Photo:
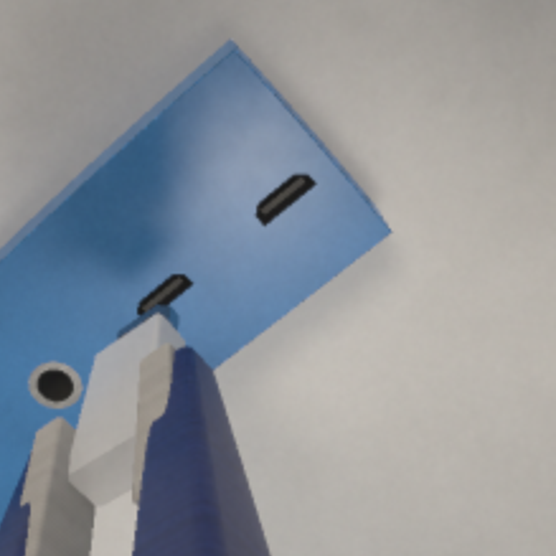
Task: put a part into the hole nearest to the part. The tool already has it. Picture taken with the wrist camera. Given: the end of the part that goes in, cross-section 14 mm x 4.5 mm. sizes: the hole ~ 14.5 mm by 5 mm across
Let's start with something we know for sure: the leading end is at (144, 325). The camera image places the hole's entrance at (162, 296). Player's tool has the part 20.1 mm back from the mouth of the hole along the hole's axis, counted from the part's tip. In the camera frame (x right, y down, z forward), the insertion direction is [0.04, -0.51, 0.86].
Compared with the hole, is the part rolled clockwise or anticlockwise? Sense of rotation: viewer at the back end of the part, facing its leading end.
clockwise

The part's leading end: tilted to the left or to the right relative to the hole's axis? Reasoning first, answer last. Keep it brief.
Leading end at (144, 325)
30 mm back along its center line: (128, 412)
If it were straight, that would be at (135, 407)
The difference has a component of 6.0 px to the left
At about 6.0 px/mm, that's 6.0 / 6.0 = 1.0 mm
Its back end leans asin(1.0 / 30) = 2° that way, so its leading end points to the right
Answer: right

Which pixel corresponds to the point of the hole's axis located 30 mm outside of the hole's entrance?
(157, 363)

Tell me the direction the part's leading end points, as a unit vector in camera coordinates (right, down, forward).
[0.07, -0.53, 0.84]

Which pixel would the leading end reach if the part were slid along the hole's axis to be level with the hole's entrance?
(149, 284)

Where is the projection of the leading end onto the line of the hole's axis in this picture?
(159, 339)
